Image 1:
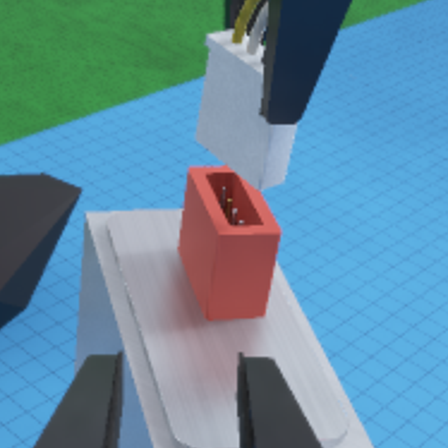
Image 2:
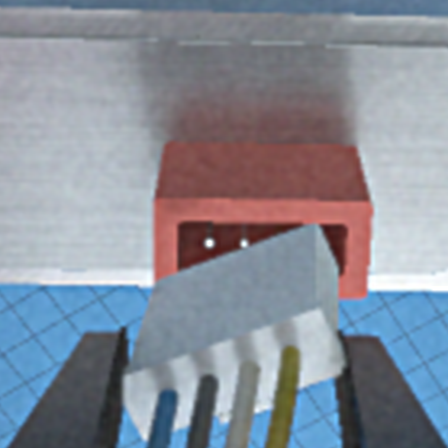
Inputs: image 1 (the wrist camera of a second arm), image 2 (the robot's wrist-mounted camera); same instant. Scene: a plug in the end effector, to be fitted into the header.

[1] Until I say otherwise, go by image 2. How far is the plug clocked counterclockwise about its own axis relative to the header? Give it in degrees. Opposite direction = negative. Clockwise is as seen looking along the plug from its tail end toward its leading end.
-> 25
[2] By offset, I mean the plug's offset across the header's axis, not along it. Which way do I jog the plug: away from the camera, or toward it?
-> away
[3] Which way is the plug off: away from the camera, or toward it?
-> toward
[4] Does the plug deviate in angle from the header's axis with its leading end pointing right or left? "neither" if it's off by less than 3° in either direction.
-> Right
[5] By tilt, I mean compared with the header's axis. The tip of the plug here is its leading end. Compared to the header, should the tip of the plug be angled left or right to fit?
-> Left.
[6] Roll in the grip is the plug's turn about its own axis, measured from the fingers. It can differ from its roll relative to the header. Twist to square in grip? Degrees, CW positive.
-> +25°
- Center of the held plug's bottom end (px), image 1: (238, 161)
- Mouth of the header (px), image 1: (233, 198)
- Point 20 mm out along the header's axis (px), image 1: (248, 107)
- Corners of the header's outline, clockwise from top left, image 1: (204, 173), (236, 172), (264, 225), (229, 226)
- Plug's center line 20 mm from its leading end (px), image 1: (256, 67)
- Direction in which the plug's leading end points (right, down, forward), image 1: [-0.15, 0.77, 0.62]
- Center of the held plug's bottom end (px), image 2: (245, 276)
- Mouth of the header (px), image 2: (262, 249)
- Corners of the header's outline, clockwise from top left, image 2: (177, 220), (348, 224), (344, 277), (177, 274)
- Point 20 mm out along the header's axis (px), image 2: (264, 327)
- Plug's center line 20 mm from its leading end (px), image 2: (231, 365)
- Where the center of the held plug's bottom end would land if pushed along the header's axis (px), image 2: (245, 241)
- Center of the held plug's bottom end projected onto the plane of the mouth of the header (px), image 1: (231, 203)
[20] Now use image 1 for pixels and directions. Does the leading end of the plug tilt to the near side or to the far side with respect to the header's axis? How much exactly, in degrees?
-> Far side, 4°
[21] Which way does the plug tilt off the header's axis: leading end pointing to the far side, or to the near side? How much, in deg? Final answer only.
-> Far side, 4°
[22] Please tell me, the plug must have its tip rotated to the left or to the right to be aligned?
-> To the right.
